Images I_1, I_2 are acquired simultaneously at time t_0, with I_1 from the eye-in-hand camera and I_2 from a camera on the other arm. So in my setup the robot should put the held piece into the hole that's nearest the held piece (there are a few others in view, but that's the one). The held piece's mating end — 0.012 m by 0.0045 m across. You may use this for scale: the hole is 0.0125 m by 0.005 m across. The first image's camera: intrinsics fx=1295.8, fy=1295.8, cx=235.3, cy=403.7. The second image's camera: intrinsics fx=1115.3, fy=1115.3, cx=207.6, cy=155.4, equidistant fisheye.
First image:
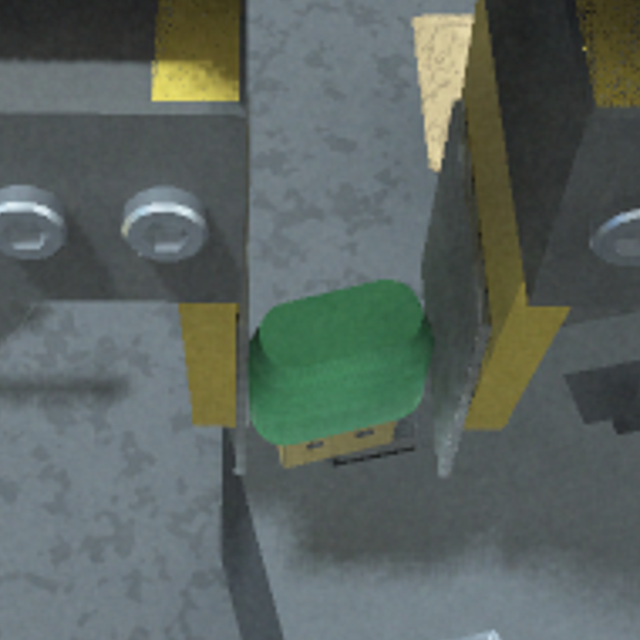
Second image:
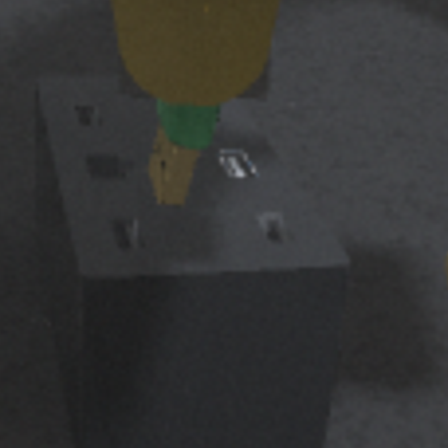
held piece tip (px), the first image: (332, 436)
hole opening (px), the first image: (374, 439)
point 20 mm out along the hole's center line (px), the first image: (395, 345)
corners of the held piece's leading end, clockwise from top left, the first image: (273, 430), (381, 404), (392, 442), (283, 469)
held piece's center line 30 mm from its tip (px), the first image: (340, 326)
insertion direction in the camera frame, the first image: [-0.02, 0.52, 0.86]
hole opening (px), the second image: (127, 232)
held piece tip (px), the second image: (164, 187)
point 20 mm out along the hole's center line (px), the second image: (130, 131)
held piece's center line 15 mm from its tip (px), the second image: (186, 111)
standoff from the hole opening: 12 mm
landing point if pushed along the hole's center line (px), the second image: (161, 250)
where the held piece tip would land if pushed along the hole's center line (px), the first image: (324, 489)

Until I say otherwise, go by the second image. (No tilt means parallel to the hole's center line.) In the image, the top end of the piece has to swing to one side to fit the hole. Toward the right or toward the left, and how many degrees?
Toward the left, 11°

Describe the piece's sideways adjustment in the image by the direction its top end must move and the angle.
Left, 11°

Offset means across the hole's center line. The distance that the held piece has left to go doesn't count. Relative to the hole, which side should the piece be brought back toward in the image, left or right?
Left

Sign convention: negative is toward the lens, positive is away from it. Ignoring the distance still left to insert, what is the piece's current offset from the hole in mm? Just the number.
-6

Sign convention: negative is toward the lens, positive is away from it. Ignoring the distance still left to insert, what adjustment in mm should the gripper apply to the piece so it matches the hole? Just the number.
6

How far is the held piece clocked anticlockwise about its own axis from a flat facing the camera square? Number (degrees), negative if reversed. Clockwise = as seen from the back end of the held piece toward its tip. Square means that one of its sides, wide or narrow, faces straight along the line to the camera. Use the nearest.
17

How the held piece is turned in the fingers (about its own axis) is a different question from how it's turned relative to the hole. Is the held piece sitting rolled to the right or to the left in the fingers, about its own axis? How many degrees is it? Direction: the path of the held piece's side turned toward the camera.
right, 14°

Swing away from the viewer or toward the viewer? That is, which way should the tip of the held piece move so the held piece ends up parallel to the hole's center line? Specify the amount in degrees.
toward, 4°

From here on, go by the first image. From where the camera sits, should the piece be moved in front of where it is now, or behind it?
behind

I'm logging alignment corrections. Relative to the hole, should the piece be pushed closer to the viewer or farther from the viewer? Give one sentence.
It should be pushed farther from the viewer.
